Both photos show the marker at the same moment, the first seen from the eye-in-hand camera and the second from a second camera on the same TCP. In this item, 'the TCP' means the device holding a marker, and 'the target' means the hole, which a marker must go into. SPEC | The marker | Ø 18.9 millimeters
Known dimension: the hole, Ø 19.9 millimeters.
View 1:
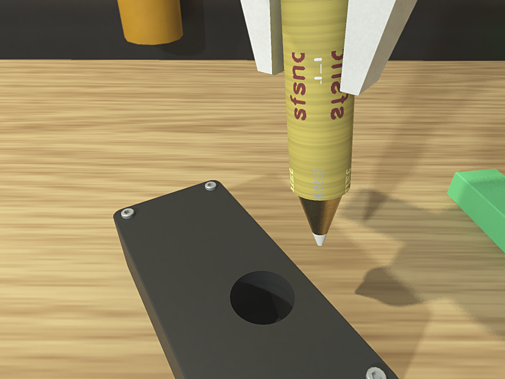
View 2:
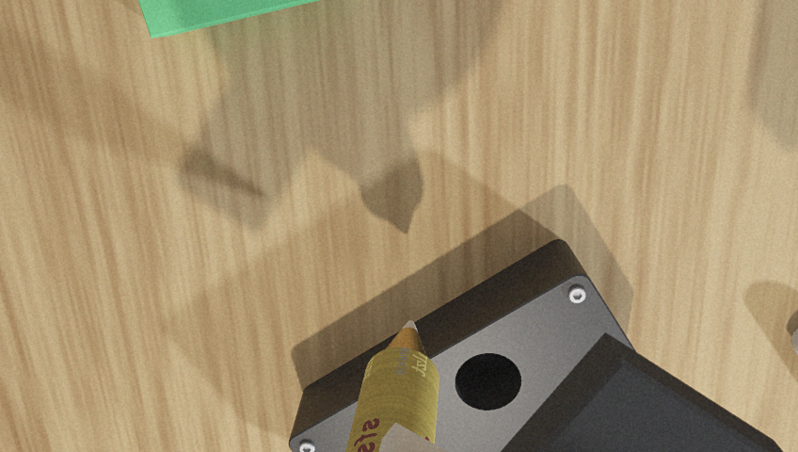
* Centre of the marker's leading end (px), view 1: x=320, y=244
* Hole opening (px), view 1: x=262, y=295
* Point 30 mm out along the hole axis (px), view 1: x=264, y=222
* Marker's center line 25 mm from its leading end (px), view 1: x=319, y=183
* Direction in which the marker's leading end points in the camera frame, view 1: [0.10, 0.85, 0.51]
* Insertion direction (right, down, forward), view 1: [0.00, 0.81, 0.59]
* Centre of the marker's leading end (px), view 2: x=410, y=323
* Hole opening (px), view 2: x=488, y=382
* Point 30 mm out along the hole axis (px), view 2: x=501, y=448
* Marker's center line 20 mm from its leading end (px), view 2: x=403, y=366
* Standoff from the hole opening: 0.0 cm
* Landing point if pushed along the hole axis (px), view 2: x=410, y=322
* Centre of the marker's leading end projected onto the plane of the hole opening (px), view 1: x=319, y=244
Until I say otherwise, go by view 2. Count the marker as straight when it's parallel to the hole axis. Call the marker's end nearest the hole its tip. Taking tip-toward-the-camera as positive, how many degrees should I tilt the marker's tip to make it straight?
-5.4 degrees
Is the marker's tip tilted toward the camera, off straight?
Yes.
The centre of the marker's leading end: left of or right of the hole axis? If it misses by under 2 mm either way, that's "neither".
Left
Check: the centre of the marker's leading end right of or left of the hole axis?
Left
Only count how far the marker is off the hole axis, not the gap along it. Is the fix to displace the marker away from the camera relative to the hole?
Yes
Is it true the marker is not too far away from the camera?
Yes
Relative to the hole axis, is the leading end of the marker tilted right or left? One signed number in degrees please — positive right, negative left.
+5.5
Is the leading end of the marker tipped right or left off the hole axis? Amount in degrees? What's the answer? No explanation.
5.5° right
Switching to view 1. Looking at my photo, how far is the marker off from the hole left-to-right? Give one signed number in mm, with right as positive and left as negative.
+17 mm
